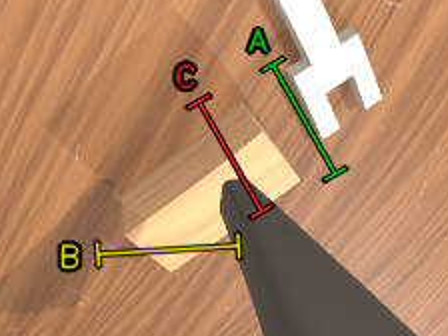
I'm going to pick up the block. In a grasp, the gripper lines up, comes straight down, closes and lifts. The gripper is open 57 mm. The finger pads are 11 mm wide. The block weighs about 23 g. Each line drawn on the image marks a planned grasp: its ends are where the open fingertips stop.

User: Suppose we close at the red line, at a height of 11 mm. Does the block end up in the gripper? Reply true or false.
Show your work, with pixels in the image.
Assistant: Open fingertips: [198, 101] and [261, 211]
Way in: clear.
The fingers overlap it by 13 mm from their tips.
Width at the pads: 28 mm
Once gripped, the pads press on it about 10° from head-on.
Weight: about 23 g
Center of mass: [206, 189], 14 mm horizontally from the middle of where it's gripped
The pads can hold that.
Answer: true
